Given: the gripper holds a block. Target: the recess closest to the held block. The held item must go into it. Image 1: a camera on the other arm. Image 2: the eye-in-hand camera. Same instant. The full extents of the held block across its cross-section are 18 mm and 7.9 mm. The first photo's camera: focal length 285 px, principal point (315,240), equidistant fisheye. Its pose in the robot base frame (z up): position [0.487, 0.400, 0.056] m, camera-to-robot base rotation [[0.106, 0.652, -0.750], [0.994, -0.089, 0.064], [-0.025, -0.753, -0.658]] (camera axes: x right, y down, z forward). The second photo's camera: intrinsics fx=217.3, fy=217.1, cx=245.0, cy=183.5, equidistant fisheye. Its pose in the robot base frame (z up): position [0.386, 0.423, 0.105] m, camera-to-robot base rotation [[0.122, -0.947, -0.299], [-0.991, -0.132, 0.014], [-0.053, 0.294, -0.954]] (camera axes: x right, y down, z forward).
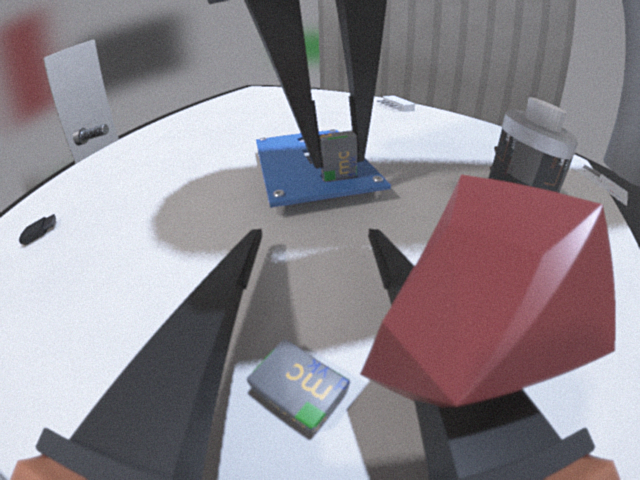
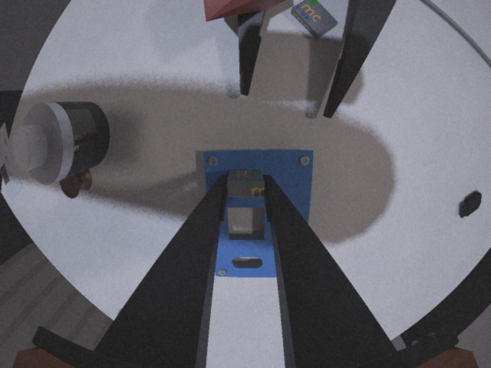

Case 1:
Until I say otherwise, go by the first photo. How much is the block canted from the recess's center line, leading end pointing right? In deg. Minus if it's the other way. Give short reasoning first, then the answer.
Leading end at (339,175)
20 mm back along its center line: (337,141)
If it were straight, that would be at (339,141)
The difference has a component of 2.0 px left
At about 1.98 px/mm, that's 2.0 / 1.98 = 1.0 mm
Its rear end leans asin(1.0 / 20) = 3° that way, so its leading end points right
Answer: +3
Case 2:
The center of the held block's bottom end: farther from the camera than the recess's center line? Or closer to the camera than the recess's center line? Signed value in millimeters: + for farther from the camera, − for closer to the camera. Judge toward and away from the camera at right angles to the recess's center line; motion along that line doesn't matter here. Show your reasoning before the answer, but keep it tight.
The first photo: leading end at (339,175), recess at (339,176)
The second photo: leading end at (245,176), recess at (245,177)
Let g be the gap along the axis, d the offset away from the first photo's camera, and s the offset to the right in the first photo
s ≈ 0.0 mm
In the first photo it looks 0.1 mm out along the axis: 0.88 g + 0.47 d = 0.1
In the second photo it looks -0.7 mm out along the axis: 0.27 g + 0.96 d - 0.11 s = -0.7
Solving: g = 0.6 mm, d = -0.9 mm
Answer: -0.9
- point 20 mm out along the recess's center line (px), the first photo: (339,141)
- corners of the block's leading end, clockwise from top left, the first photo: (322,175), (351,170), (356,176), (325,181)
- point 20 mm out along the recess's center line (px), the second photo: (242,188)
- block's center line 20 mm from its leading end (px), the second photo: (245,186)
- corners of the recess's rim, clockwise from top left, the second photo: (227,169), (261,169), (261,185), (228,185)
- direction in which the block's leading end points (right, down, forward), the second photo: [0.00, -0.29, 0.96]
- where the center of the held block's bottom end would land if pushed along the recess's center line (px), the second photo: (245,176)
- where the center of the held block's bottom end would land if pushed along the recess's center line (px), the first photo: (339,176)
